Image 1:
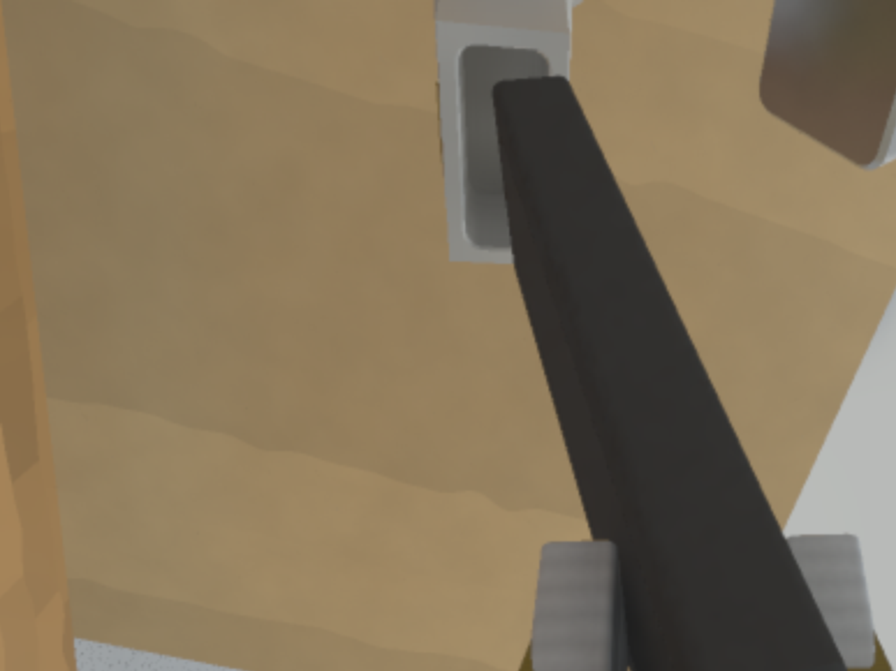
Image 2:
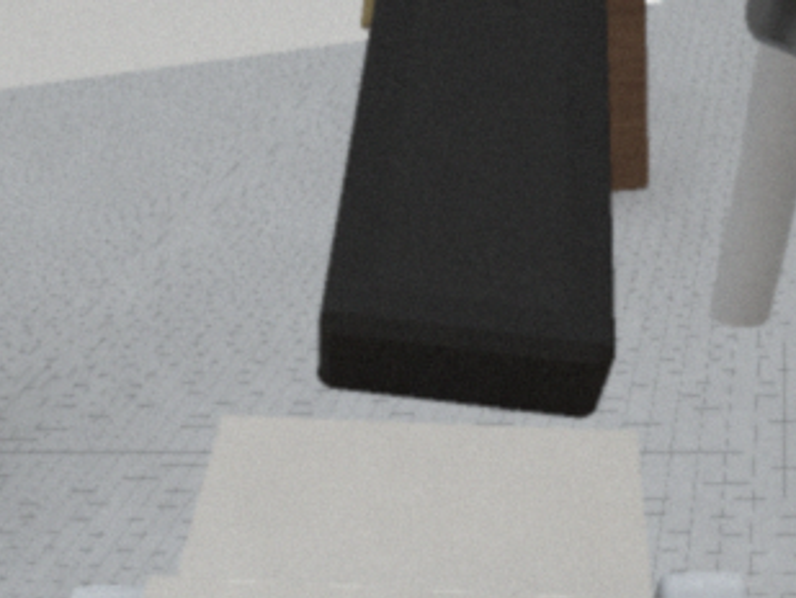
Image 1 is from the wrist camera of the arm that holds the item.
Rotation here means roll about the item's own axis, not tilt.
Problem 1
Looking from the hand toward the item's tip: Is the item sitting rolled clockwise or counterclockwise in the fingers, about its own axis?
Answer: clockwise
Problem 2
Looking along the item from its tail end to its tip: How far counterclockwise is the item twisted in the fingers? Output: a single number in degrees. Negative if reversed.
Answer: -3
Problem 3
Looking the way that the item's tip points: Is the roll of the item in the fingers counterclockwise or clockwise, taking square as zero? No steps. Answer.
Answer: clockwise
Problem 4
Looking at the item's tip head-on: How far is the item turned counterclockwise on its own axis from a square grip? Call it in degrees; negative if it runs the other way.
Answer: +3
